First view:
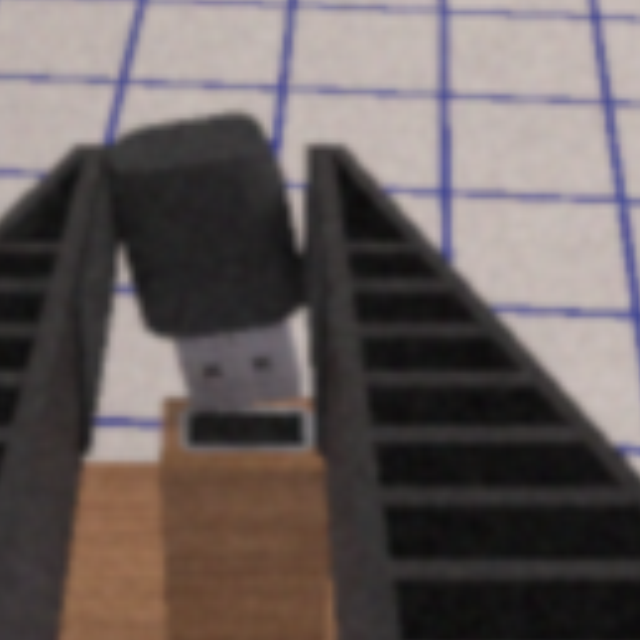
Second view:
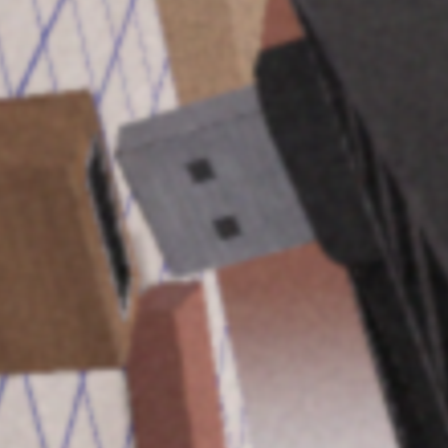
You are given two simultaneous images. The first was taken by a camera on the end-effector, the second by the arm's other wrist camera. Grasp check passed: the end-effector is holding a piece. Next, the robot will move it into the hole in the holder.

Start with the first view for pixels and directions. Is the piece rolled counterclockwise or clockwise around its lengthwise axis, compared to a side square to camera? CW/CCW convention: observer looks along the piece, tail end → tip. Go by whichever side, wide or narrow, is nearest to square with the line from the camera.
Clockwise

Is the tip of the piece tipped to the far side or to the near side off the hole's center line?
Near side

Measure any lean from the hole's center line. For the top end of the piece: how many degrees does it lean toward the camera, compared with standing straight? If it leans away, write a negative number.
-3°

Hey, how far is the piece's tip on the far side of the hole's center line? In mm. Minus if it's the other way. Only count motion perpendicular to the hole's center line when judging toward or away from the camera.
2.9

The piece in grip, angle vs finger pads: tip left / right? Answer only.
Right

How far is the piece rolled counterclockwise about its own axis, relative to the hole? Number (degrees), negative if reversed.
0

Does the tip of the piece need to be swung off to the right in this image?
No.

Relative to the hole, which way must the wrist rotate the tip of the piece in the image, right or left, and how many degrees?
Left, 11 degrees
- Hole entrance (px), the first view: [246, 429]
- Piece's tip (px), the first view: [247, 394]
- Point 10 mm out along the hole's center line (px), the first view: [246, 359]
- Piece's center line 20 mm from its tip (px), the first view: [210, 244]
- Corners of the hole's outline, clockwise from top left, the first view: [187, 412], [305, 412], [306, 446], [185, 446]
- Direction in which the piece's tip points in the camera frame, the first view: [0.19, 0.80, 0.57]
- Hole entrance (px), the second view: [109, 226]
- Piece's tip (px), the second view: [145, 203]
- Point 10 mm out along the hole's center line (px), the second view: [240, 215]
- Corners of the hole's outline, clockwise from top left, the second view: [95, 136], [131, 273], [123, 316], [86, 175]
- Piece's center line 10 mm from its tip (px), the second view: [267, 167]
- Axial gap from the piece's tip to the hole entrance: 2.4 mm
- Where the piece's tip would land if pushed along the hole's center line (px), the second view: [114, 205]
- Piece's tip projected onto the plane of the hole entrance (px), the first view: [247, 410]
